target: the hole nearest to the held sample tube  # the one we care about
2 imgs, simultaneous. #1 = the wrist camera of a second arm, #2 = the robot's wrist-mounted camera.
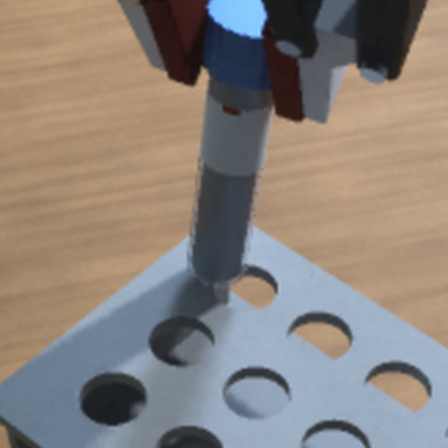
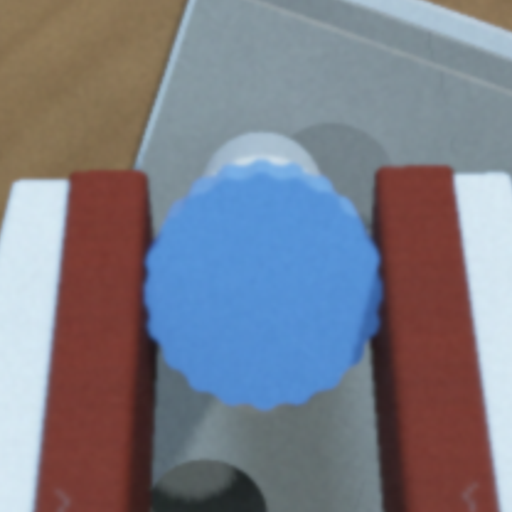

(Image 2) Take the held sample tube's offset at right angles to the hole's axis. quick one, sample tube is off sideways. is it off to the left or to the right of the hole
to the left
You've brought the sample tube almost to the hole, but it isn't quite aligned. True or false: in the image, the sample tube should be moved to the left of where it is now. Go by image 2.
False
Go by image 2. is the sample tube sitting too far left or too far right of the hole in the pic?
too far left
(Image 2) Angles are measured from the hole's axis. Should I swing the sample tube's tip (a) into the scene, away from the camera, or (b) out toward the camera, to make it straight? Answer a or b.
b
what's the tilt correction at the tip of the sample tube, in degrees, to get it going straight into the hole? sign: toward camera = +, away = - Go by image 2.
+9°
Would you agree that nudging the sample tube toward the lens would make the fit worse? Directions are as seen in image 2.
No
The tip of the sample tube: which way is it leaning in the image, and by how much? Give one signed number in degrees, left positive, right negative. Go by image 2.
2°
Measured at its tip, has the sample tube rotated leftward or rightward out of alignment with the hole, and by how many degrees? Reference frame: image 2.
Leftward, 2°
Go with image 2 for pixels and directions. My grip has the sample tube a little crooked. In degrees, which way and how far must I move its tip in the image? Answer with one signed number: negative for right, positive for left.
-2°
